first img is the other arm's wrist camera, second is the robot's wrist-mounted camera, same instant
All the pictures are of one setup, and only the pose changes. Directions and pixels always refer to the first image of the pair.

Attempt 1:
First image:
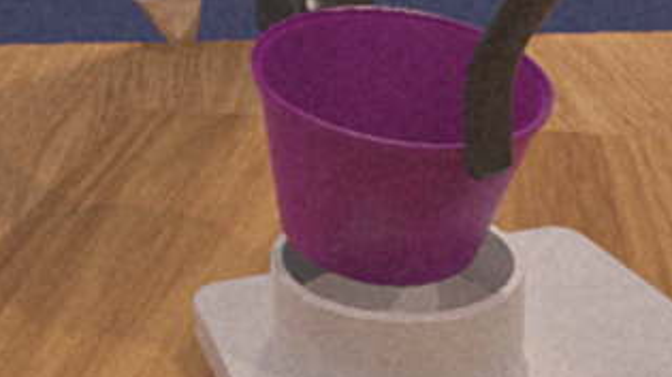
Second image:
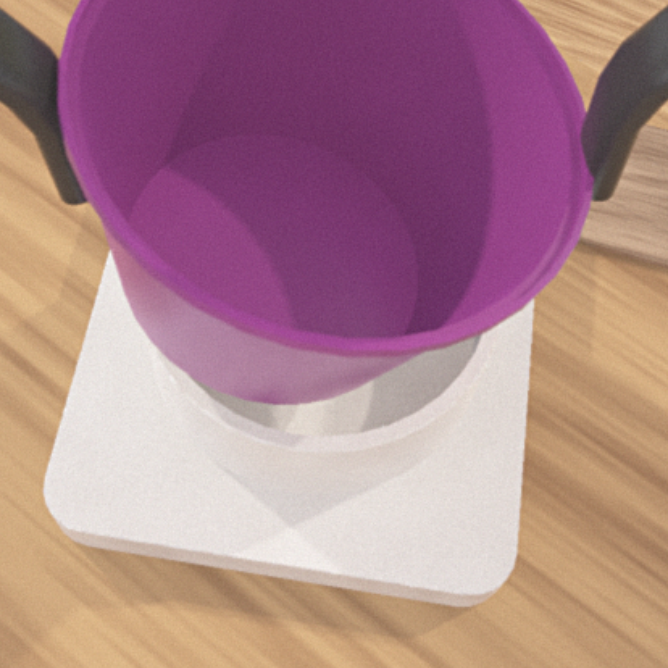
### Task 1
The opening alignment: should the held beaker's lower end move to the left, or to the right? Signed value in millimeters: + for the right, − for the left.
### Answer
+4.4
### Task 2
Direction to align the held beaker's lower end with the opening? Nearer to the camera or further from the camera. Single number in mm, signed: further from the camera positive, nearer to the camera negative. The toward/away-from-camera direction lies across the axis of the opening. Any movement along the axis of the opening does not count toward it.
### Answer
-7.0
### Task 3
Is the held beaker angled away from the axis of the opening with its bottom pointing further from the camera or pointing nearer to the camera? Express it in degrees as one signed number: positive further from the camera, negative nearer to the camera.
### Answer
+9
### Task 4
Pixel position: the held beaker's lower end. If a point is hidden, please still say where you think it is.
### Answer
(379, 221)

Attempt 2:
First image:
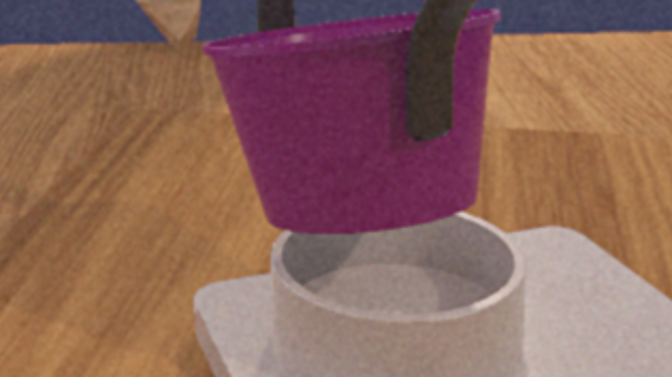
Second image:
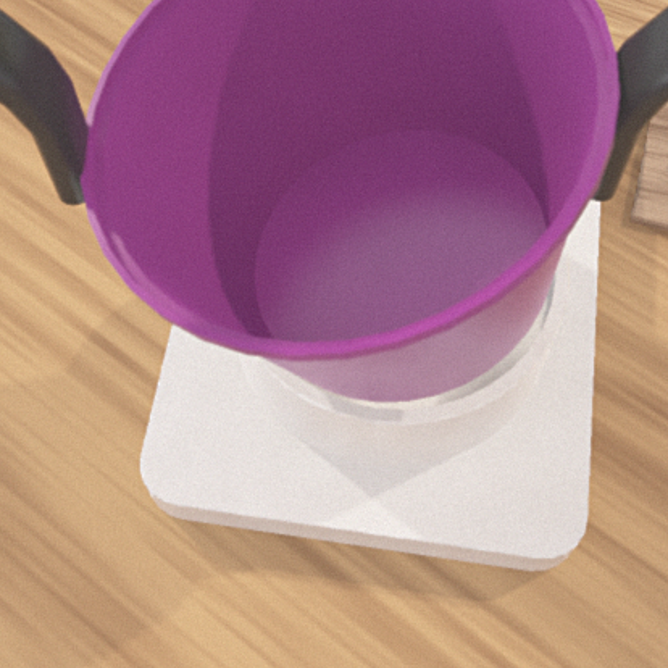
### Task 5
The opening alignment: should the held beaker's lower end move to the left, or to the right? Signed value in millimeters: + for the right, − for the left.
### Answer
+6.4
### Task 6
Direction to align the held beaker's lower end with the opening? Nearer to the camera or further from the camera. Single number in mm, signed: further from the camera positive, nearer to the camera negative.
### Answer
+3.4
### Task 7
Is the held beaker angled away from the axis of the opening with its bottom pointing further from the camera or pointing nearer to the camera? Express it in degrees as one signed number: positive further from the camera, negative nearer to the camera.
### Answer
-12
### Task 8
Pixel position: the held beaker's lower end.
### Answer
(371, 206)

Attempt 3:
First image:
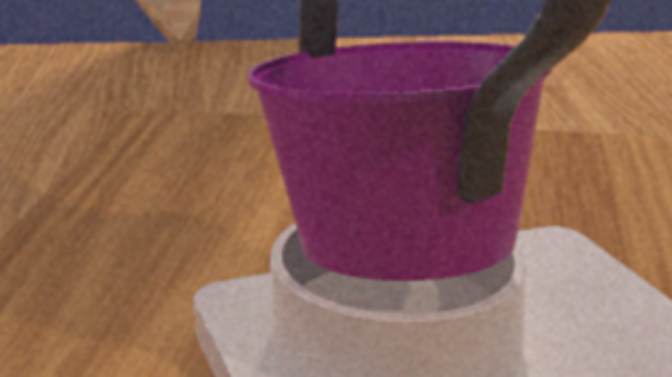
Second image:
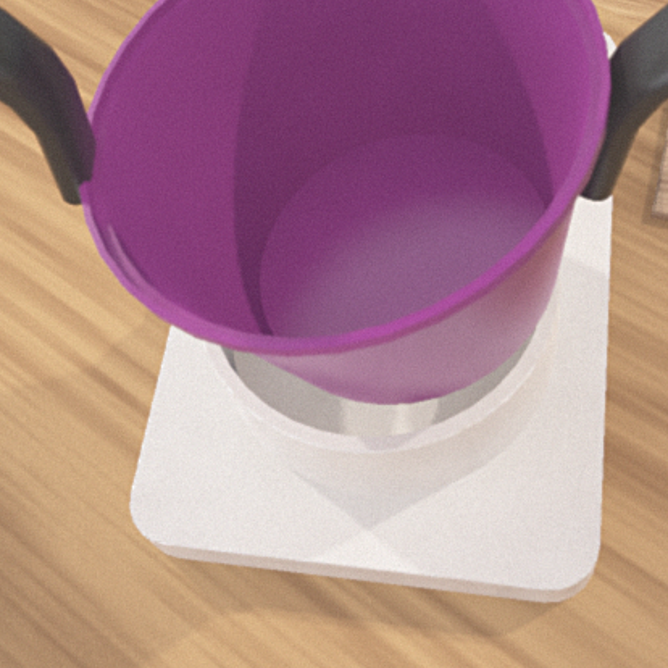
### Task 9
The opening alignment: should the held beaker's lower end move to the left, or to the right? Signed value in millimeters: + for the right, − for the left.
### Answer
-2.7
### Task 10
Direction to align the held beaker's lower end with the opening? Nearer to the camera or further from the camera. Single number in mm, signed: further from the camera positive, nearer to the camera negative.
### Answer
+4.5
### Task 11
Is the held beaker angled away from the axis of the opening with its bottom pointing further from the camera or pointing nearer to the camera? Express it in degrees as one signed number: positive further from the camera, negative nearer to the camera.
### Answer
-7
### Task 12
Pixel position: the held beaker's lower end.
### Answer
(408, 242)

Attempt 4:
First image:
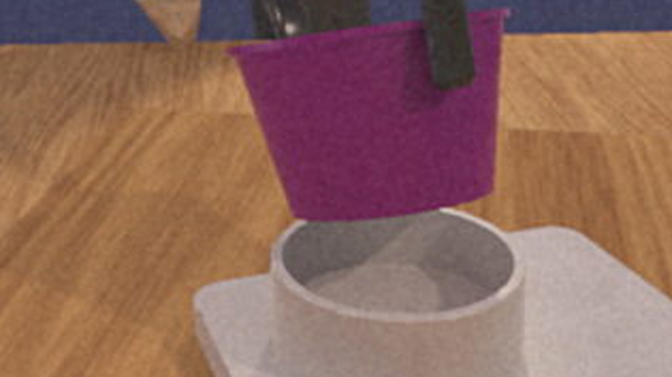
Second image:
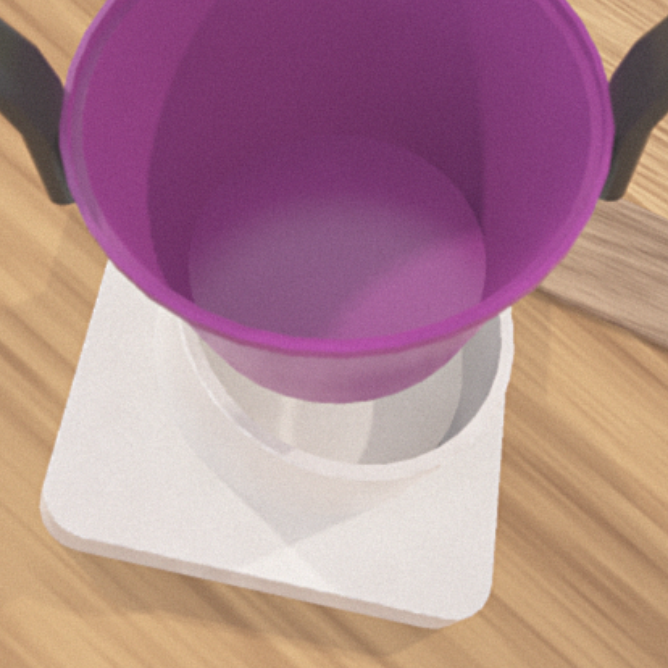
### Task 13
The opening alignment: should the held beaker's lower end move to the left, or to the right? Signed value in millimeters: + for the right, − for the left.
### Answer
+1.2
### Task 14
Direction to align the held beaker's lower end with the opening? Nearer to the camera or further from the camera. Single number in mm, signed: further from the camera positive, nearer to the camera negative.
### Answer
-6.9
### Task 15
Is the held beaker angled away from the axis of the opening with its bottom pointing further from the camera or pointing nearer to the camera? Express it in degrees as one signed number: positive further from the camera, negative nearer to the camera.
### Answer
-16
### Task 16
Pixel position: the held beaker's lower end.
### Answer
(392, 200)

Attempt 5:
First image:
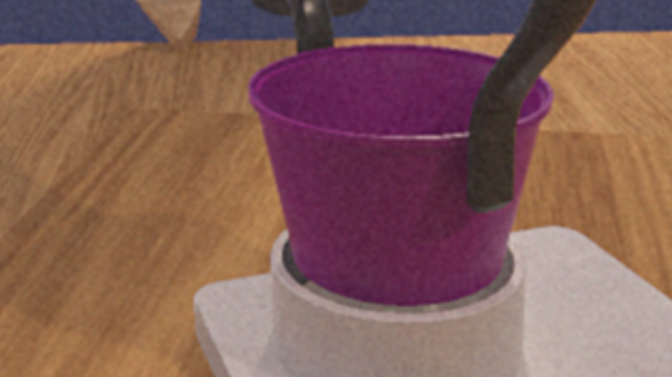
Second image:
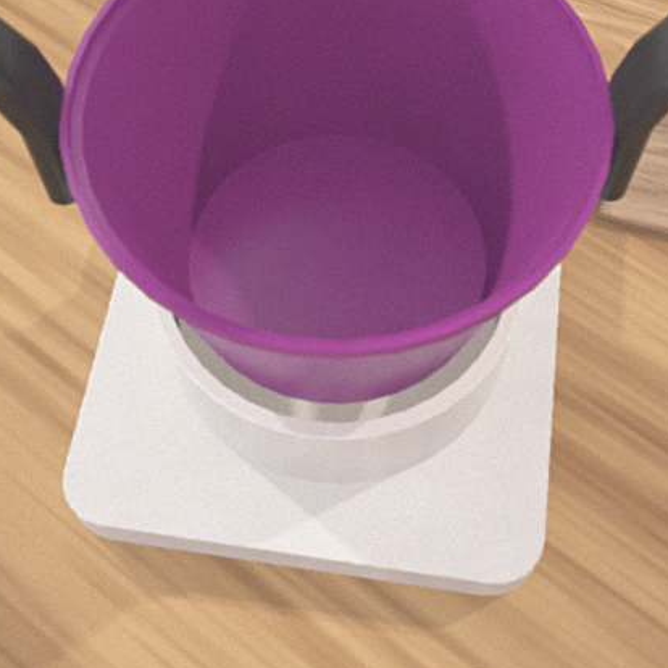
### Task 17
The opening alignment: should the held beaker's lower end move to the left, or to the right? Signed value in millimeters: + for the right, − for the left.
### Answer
0.0
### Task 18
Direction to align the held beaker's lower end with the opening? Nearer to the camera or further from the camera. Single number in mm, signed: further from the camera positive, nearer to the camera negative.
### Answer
0.0
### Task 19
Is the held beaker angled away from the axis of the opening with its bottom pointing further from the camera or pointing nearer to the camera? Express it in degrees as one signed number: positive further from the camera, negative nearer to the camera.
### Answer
0
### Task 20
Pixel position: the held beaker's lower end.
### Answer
(396, 253)
